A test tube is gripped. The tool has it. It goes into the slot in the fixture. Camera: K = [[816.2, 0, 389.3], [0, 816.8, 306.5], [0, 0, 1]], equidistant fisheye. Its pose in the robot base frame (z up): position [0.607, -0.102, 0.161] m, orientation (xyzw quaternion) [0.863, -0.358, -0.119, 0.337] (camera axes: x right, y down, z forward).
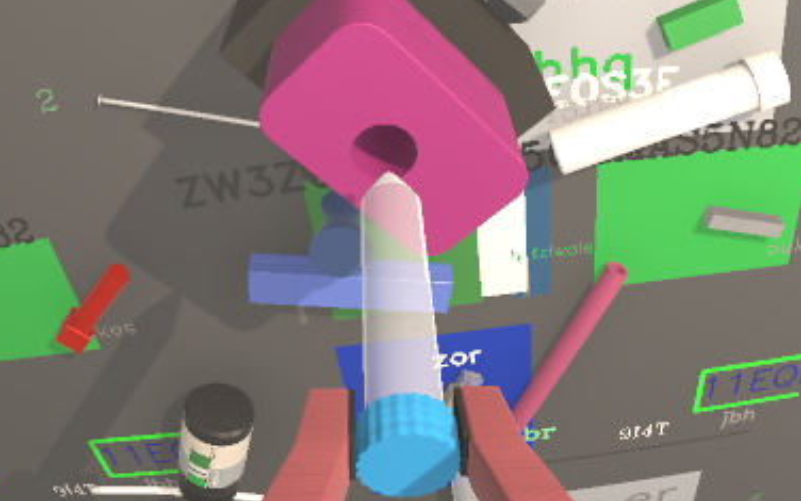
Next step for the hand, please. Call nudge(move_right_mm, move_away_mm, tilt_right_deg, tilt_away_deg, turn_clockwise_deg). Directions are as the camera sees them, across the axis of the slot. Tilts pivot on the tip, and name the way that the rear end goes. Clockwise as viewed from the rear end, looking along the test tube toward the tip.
nudge(-0.9, -0.1, 0, 0, 0)
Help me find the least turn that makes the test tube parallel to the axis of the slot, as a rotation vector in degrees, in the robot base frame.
[0, 0, 0]
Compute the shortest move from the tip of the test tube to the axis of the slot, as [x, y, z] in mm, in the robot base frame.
[-0.6, 0.7, 0.0]
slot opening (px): (384, 153)
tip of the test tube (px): (388, 178)
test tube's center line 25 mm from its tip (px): (392, 228)
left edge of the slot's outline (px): (350, 155)
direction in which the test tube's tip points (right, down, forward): [-0.04, -0.67, 0.74]
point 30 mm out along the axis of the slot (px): (387, 208)
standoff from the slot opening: 14.2 mm
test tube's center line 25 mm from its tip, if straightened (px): (391, 228)
